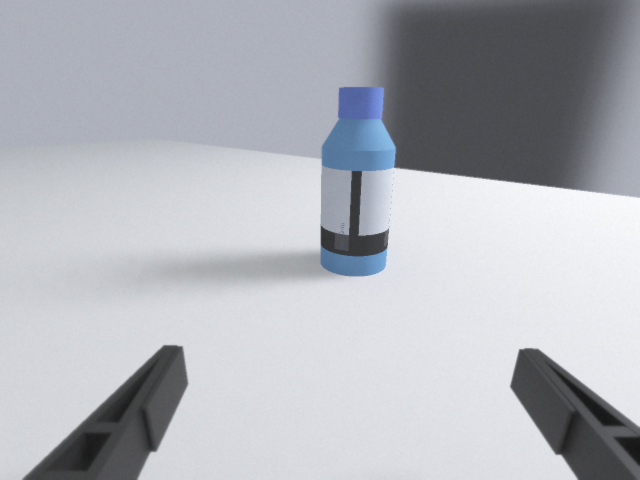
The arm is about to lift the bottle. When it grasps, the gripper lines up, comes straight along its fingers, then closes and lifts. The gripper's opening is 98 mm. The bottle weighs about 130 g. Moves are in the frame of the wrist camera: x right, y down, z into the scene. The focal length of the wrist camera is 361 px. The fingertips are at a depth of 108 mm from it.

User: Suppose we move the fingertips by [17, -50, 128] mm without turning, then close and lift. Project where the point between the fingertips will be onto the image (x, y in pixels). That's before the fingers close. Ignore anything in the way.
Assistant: [359, 220]

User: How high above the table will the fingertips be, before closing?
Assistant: 38 mm

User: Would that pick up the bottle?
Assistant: No.

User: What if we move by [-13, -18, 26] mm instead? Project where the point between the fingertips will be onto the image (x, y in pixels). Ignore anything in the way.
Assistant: [309, 294]

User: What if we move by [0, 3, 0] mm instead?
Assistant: [350, 374]

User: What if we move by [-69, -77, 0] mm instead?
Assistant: [119, 110]

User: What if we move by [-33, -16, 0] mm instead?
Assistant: [239, 312]

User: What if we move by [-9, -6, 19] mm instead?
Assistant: [321, 329]
